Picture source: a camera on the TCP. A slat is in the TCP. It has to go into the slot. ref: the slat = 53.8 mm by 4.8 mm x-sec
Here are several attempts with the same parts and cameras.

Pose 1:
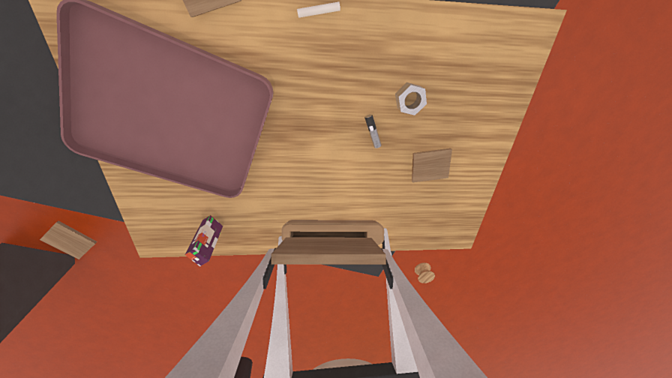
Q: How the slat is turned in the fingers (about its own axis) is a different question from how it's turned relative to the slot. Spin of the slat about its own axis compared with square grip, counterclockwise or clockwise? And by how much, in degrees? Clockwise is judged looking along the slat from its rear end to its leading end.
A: 0°
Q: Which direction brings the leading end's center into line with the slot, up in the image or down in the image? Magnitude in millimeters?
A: 0.0 mm

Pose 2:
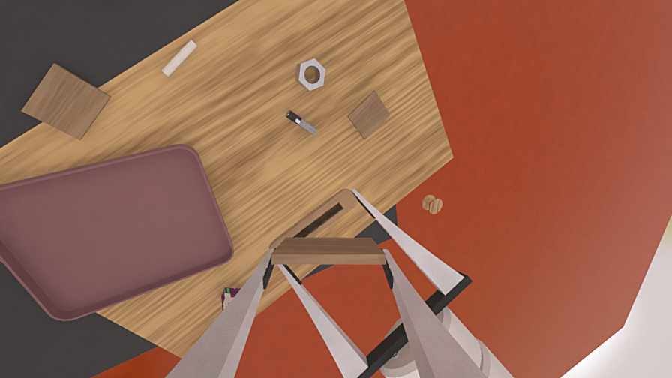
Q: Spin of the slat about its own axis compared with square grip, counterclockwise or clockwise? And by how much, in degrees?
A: 0°
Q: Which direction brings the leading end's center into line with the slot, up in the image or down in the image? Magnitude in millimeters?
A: Up, 5.5 mm

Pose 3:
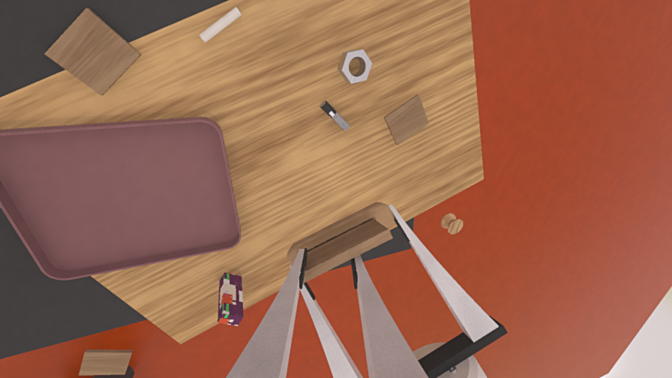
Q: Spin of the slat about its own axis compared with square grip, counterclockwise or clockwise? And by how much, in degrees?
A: Counterclockwise, 27°
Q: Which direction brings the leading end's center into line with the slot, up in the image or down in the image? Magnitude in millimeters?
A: Up, 0.1 mm

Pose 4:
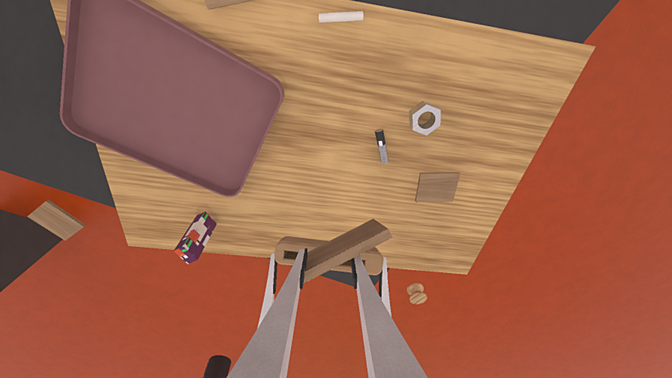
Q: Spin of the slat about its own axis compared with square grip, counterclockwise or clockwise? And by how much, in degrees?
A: Counterclockwise, 27°
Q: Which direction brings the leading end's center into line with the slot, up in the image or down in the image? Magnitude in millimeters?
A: Down, 13.8 mm

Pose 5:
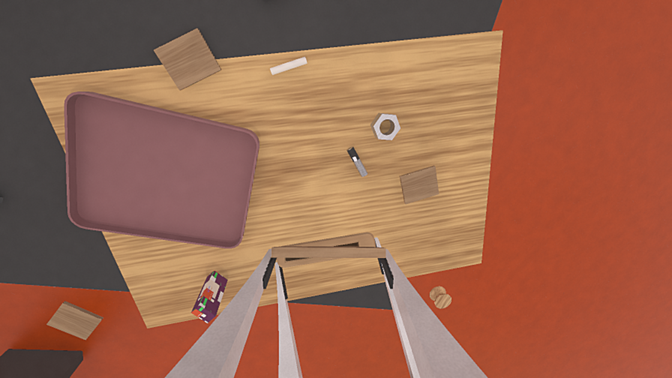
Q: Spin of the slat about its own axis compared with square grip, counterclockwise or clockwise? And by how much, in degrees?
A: 0°
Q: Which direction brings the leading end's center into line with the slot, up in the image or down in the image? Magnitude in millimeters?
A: Down, 2.0 mm
